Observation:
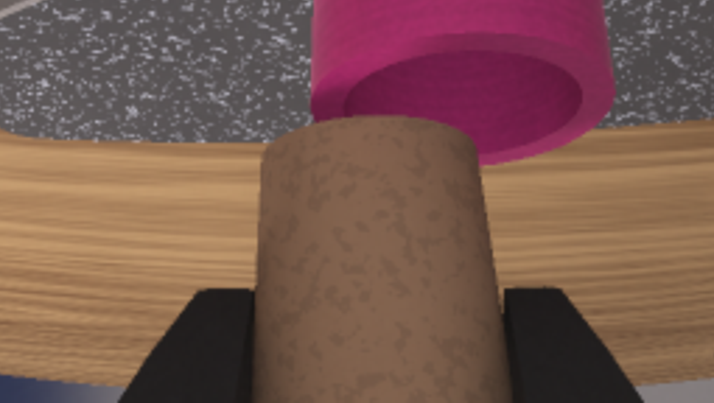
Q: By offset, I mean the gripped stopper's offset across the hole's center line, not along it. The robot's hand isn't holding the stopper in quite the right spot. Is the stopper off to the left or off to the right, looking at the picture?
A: It's off to the left.
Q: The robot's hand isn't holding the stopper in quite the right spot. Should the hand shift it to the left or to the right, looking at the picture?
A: It should shift it to the right.
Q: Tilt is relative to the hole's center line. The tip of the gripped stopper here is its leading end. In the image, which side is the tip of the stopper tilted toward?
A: Left
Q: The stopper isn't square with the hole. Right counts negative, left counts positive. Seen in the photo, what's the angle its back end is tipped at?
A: -3°
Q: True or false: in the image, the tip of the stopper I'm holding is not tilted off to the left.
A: False
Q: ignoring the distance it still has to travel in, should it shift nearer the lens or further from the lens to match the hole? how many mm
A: nearer the lens, 7 mm
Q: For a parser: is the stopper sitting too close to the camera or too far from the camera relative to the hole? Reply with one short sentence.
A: It is too far from the camera.
